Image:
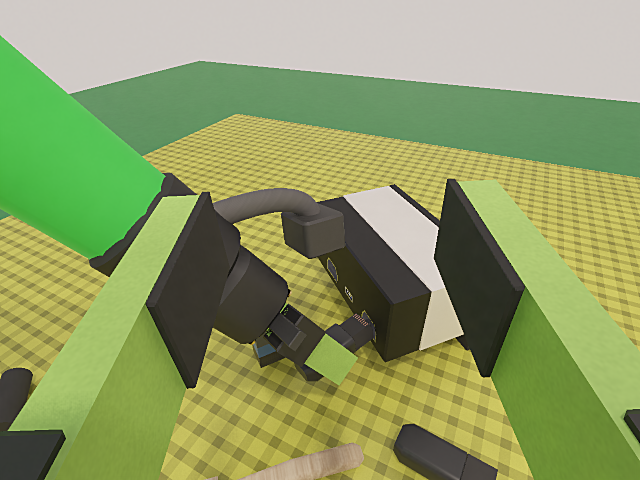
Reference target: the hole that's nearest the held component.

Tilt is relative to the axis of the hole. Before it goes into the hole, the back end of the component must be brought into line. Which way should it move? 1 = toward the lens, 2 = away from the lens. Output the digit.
2

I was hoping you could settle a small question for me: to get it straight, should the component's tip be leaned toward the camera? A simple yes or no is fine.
Yes

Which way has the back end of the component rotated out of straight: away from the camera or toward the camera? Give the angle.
Toward the camera, 4.4°

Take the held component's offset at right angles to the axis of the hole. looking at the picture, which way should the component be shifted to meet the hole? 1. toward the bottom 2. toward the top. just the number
1

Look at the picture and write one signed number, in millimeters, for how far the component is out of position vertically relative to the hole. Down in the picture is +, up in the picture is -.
-1.5 mm

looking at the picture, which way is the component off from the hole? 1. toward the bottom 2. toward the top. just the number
2

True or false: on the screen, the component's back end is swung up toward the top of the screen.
False

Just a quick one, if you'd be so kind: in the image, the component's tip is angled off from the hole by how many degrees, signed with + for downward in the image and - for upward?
-16.1°
